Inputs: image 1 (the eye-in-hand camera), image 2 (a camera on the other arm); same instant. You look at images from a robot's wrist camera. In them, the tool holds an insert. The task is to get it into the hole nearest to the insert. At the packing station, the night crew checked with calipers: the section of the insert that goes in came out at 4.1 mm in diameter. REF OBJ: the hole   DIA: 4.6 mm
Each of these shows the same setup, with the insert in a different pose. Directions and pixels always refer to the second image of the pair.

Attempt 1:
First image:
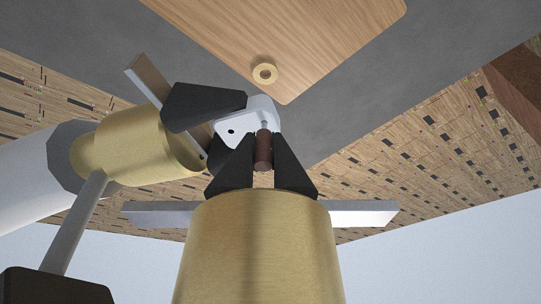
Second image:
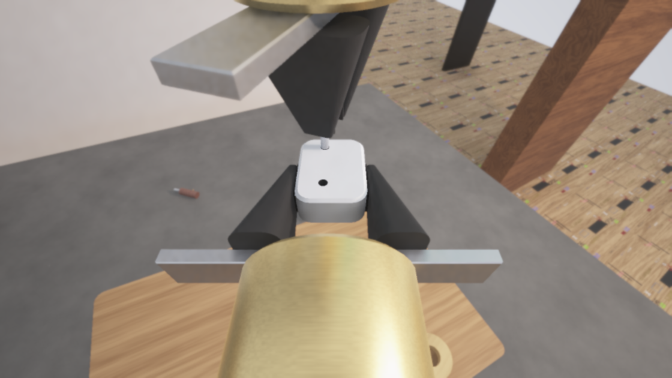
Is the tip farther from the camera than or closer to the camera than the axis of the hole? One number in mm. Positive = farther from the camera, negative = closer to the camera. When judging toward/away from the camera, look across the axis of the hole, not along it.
0.0

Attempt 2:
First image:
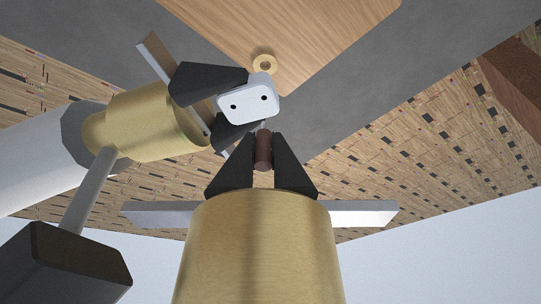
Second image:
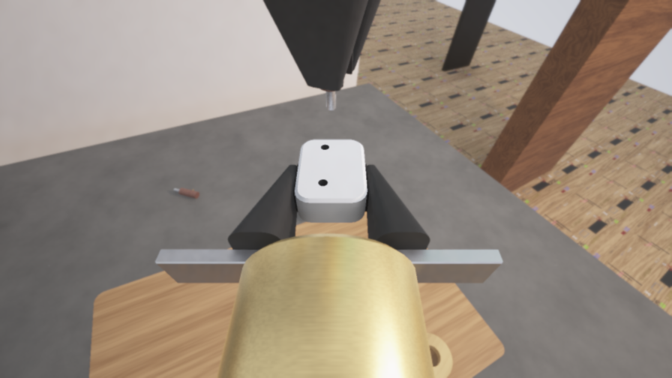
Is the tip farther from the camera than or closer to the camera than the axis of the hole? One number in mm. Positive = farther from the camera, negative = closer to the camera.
-1.1
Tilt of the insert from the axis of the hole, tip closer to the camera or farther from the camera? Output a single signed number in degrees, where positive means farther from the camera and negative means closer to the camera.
0

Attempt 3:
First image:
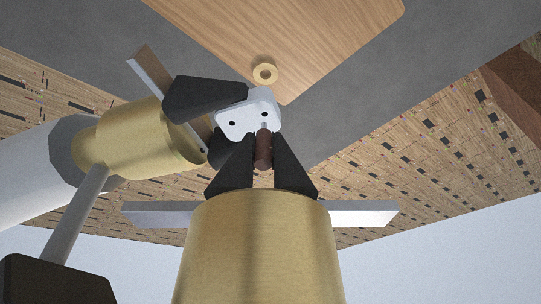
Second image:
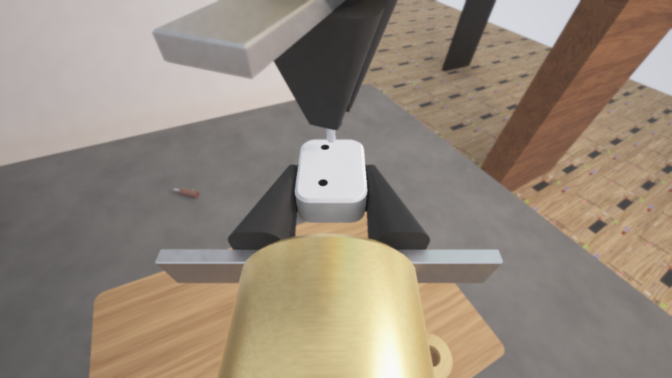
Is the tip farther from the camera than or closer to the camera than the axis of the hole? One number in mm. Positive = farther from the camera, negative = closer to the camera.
-1.8
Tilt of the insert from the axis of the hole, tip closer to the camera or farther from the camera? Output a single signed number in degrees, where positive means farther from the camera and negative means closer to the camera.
-1
